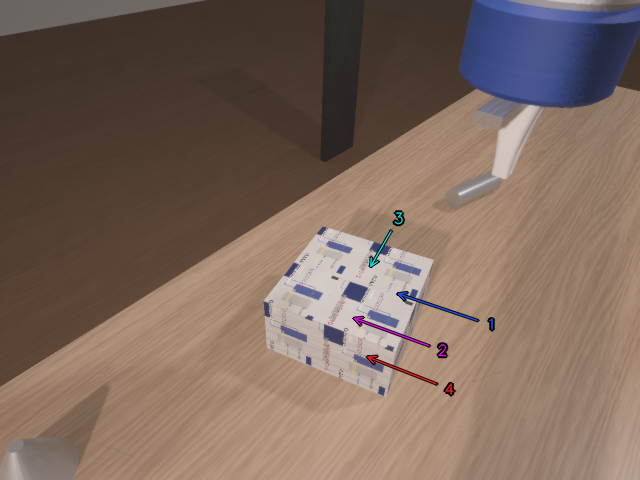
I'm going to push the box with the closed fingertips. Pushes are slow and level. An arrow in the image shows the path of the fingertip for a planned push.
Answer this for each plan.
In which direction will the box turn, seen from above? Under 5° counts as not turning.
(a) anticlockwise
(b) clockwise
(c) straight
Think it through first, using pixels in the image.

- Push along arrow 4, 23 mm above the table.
Center of mass: [351, 303]
Path: [436, 383] to [368, 357]
Looking along the push, its line passes 40 mm left of the center of mass.
Pushing on the left turns it clockwise.
Answer: b
